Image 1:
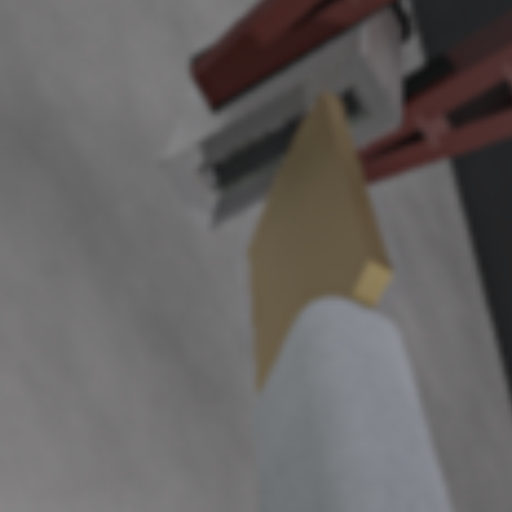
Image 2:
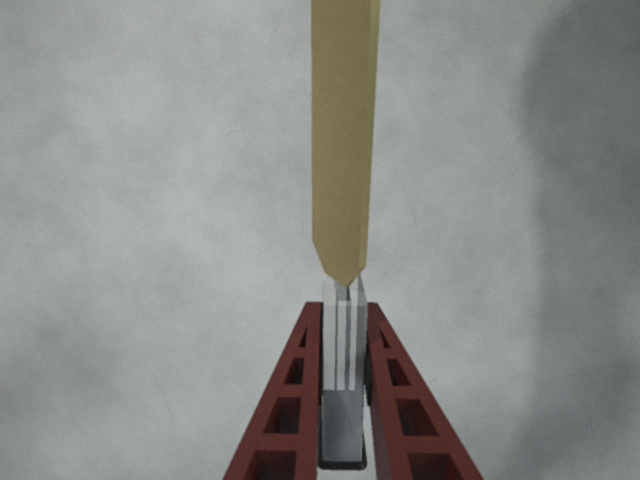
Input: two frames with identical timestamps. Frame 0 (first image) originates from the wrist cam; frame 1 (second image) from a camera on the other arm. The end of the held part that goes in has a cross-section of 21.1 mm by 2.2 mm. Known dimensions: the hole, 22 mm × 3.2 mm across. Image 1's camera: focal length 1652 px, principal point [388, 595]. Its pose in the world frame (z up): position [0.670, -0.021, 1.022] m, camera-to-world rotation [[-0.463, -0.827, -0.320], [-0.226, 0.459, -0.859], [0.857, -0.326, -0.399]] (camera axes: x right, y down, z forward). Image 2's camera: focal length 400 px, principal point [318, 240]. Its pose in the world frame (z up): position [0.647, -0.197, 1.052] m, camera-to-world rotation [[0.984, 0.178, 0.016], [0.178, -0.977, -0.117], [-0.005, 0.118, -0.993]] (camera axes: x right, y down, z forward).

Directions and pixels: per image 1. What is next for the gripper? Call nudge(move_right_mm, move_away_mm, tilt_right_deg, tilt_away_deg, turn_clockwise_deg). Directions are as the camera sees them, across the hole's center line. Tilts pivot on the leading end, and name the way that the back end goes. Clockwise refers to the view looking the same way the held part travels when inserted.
nudge(-1.5, -1.1, -5, 5, 34)
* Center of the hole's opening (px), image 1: [280, 144]
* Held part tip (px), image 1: [290, 158]
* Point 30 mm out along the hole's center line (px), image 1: [262, 230]
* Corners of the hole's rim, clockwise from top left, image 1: [198, 175], [350, 90], [363, 113], [211, 196]
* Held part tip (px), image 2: [336, 279]
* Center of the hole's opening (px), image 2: [343, 282]
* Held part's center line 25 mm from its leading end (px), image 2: [338, 188]
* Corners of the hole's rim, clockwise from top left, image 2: [336, 268], [347, 269], [351, 299], [338, 299]
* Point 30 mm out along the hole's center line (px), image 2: [345, 169]
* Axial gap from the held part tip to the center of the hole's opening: 1.1 mm
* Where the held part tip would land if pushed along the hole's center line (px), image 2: [336, 283]
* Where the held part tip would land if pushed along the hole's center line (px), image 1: [290, 155]
